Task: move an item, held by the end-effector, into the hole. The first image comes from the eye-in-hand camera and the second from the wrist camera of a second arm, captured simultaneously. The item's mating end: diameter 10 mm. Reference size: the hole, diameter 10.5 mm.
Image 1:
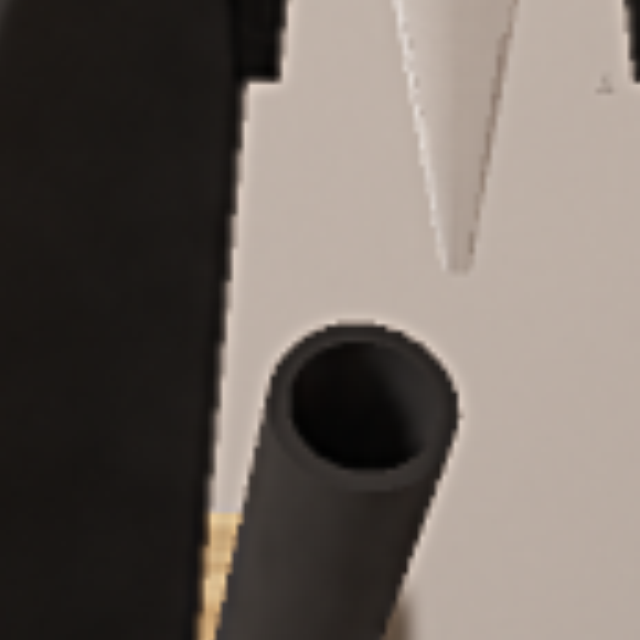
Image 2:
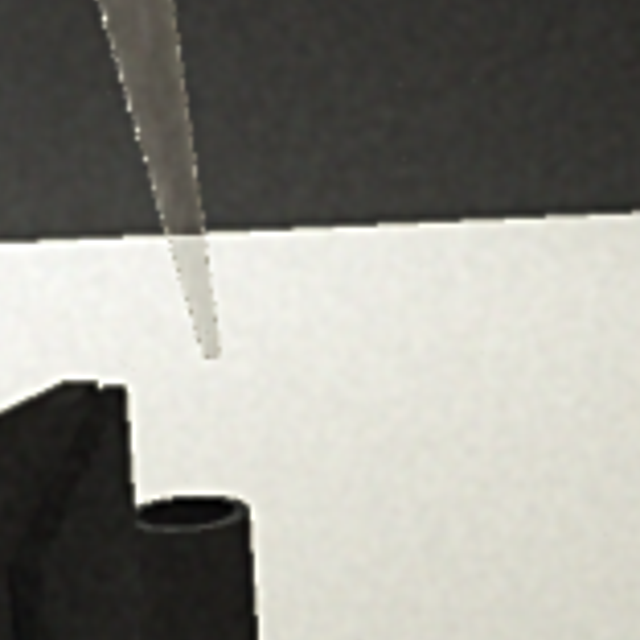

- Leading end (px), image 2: [212, 357]
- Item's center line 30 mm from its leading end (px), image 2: [148, 59]
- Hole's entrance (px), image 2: [186, 512]

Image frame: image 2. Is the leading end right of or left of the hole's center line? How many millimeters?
Right, 3.7 mm

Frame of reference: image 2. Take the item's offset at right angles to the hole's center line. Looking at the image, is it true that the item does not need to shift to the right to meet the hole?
Yes
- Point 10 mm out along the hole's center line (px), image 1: [382, 337]
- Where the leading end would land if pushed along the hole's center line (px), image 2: [222, 516]
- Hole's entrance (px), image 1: [363, 405]
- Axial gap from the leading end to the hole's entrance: 16.9 mm
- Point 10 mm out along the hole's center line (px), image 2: [179, 420]

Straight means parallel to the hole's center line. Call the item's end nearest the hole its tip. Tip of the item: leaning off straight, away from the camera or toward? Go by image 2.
Toward

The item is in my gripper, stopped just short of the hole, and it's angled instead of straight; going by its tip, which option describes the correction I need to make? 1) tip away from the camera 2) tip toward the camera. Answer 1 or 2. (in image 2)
1

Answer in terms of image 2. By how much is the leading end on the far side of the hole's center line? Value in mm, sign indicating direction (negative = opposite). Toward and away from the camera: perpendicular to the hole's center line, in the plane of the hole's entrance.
-2.5
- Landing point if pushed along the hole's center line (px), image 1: [418, 381]
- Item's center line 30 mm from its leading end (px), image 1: [456, 20]
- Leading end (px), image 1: [456, 260]
